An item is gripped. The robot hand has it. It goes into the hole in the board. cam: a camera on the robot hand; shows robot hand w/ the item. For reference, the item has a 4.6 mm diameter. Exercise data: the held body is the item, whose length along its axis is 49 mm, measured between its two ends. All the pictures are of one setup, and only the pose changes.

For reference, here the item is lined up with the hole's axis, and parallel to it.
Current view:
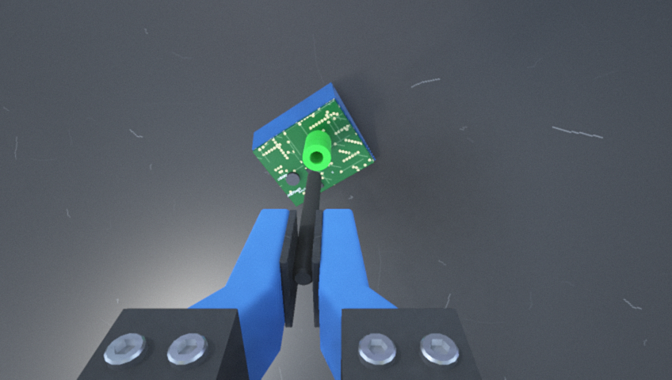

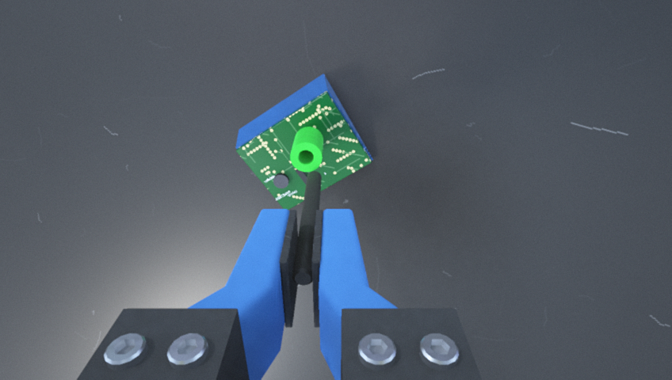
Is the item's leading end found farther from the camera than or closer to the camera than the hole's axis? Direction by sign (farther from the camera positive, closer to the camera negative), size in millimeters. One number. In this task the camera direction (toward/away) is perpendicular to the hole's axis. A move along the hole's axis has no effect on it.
5.7
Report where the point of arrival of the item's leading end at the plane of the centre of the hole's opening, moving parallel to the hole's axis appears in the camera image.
[314, 175]
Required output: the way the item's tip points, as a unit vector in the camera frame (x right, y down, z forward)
[0.00, -0.47, 0.88]
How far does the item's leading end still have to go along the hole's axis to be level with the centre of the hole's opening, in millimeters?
1.2 mm

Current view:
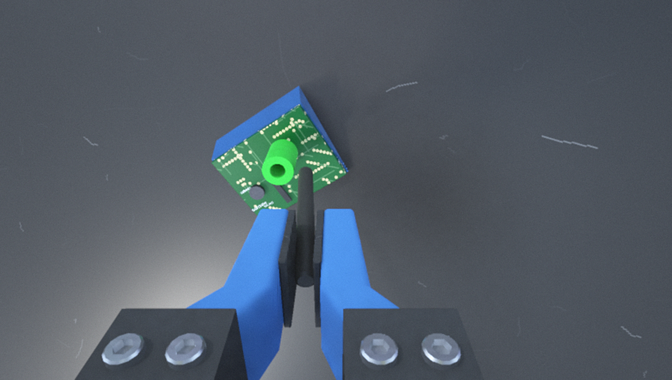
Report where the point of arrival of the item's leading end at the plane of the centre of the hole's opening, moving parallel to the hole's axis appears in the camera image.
[305, 171]
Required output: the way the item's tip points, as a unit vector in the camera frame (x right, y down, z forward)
[-0.07, -0.51, 0.86]
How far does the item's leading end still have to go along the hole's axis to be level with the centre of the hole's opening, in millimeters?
0.3 mm
